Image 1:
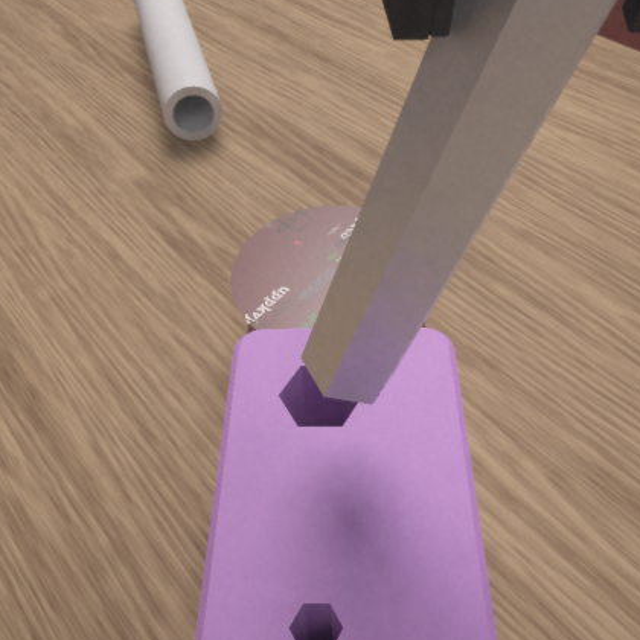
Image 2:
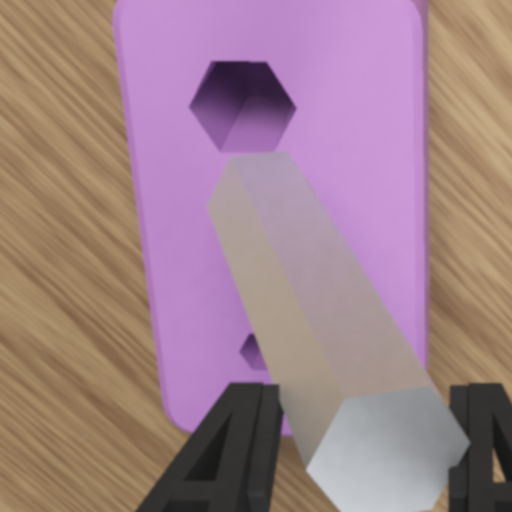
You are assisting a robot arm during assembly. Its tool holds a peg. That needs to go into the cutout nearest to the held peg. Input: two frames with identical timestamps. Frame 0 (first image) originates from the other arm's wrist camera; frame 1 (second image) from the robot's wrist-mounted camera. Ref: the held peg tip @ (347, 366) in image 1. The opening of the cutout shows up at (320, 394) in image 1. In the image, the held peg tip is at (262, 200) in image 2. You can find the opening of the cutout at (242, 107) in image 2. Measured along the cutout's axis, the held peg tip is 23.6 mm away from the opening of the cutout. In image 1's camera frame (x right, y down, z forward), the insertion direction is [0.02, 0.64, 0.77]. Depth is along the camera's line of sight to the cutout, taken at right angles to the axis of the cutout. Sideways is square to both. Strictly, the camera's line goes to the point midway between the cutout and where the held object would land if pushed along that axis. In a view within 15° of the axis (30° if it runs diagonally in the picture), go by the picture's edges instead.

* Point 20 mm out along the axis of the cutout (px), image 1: (317, 342)
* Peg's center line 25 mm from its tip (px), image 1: (390, 281)
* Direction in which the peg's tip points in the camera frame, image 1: [-0.28, 0.63, 0.72]
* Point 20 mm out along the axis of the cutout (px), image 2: (225, 143)
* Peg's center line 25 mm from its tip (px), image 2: (288, 252)
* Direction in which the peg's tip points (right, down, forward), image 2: [-0.31, -0.46, 0.83]
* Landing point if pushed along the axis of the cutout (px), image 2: (280, 154)
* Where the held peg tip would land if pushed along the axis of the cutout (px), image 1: (348, 427)
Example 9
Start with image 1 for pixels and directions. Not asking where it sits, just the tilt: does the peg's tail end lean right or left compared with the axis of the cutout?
Right
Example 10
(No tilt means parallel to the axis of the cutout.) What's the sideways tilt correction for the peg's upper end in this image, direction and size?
Left, 18°
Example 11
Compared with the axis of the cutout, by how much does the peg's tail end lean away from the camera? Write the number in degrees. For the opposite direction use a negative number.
1
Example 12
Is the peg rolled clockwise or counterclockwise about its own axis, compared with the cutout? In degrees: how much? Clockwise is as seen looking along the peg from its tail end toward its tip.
0°
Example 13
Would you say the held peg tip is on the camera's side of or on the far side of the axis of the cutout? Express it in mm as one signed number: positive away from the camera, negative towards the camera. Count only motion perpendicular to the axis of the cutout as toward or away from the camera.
-9
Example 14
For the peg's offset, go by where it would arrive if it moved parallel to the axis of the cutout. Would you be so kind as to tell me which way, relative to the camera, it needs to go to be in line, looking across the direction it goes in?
Away from the camera
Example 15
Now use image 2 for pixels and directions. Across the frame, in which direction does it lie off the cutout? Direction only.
right
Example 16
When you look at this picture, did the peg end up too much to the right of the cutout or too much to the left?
right
